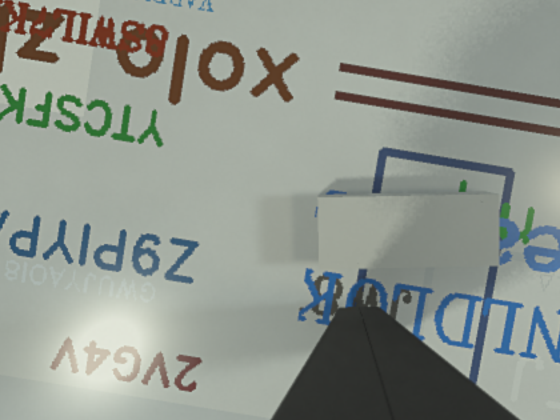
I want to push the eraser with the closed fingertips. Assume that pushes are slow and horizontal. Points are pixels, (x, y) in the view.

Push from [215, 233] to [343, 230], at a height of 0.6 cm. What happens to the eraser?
It slides along with almost no turn.
